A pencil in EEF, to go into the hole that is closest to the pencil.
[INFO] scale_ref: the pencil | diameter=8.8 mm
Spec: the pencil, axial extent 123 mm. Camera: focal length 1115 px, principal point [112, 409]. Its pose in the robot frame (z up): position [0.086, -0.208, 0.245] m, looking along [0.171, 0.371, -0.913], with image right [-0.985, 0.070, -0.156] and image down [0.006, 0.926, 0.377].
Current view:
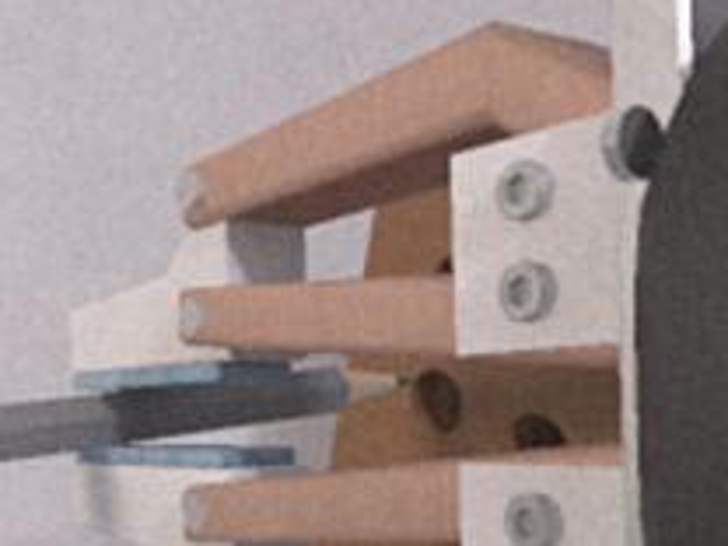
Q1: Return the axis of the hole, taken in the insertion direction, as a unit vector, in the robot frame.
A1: [-0.72, 0.11, -0.69]
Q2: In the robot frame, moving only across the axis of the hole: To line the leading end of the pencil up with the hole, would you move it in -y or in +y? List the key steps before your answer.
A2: Move down in the image ≈ 4.8 mm, along [-0.22, 0.90, 0.37]
Move away from the camera ≈ -1.5 mm, along [0.66, 0.42, -0.62]
y: 4.8 × 0.9 + -1.5 × 0.42 = 3.7 mm
Answer: +y
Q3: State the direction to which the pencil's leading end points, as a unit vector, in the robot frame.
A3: [-0.73, 0.16, -0.67]
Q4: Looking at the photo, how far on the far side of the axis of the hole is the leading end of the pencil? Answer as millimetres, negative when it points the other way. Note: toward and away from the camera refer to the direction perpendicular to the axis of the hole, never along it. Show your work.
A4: Leading end at [409, 380], hole at [435, 402]
Gap along the axis ≈ 3.5 mm
Pushed straight in, it lands at [423, 377]
Its miss has a component of 6.6 px away from the camera
Scale that way ≈ 4.39 px/mm
Offset = 6.6 / 4.39 = 1.5 mm
Answer: +1.5
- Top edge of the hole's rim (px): [428, 370]
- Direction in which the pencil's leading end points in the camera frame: [0.83, -0.10, 0.55]
